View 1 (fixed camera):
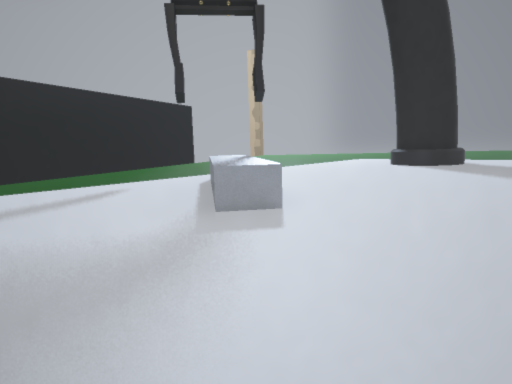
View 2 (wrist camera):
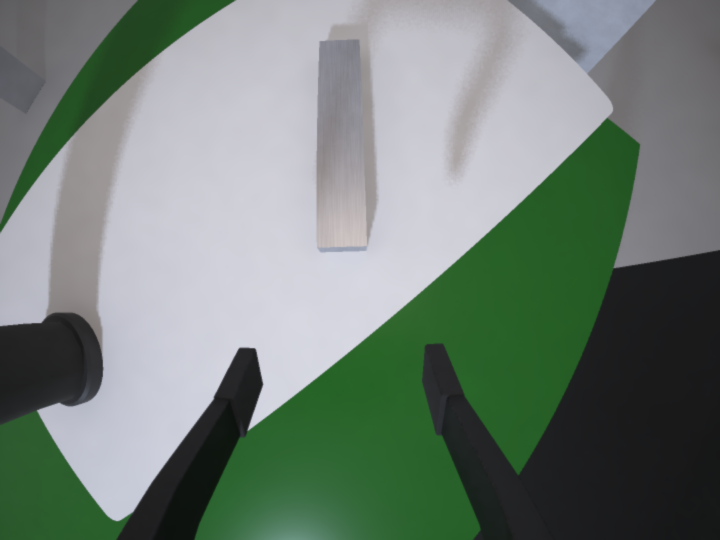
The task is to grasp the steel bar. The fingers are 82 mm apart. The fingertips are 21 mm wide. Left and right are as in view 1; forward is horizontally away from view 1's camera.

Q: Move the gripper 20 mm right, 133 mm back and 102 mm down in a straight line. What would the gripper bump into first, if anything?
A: The table
